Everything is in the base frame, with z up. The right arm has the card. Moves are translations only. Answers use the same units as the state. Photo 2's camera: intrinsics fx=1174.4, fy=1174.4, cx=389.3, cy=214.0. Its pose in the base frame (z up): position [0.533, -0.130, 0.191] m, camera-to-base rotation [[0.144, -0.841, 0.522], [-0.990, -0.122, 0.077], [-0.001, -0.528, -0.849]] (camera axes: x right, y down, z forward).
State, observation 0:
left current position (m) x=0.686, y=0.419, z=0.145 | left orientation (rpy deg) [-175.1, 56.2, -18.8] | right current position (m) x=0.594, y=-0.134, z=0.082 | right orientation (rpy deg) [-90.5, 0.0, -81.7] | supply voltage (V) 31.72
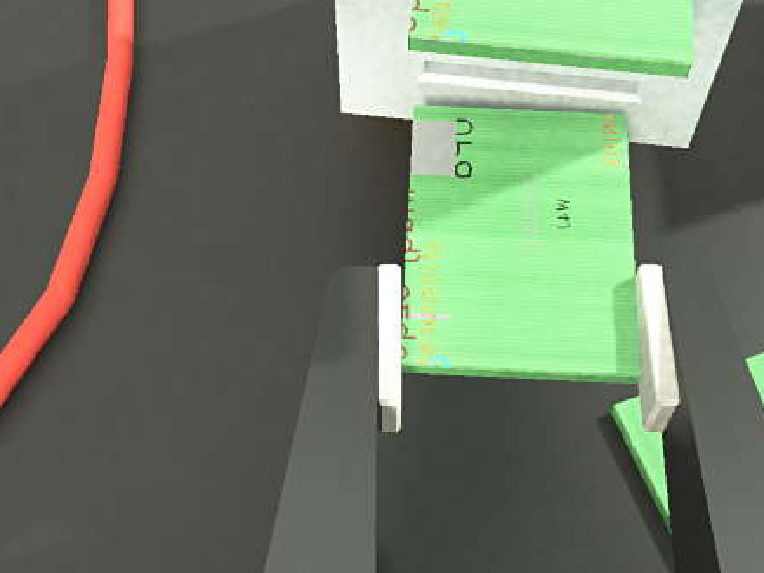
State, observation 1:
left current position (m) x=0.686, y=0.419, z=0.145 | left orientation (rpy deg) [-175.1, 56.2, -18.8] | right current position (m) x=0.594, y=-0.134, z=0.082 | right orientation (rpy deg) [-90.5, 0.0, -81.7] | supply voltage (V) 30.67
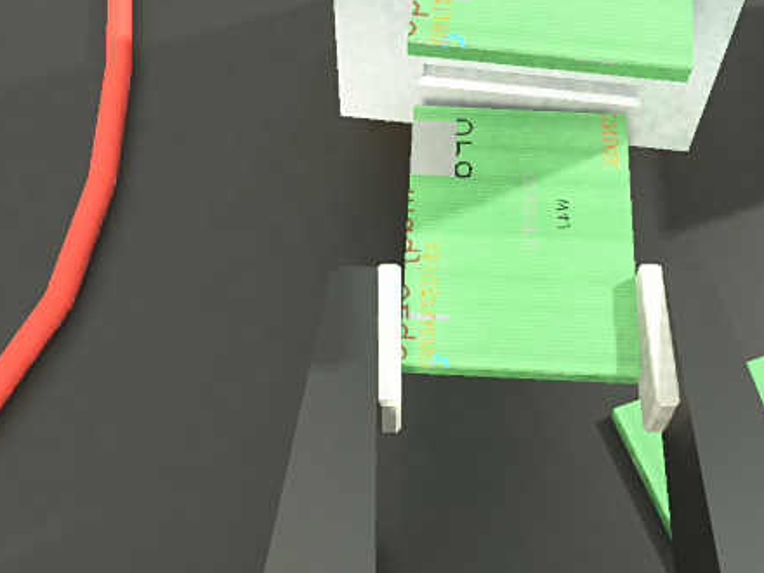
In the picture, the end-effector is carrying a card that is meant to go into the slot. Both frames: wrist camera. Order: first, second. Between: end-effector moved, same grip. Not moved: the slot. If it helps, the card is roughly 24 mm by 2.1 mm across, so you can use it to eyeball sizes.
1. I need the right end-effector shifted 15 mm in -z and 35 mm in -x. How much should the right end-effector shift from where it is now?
x=-0.035, y=0.000, z=-0.015
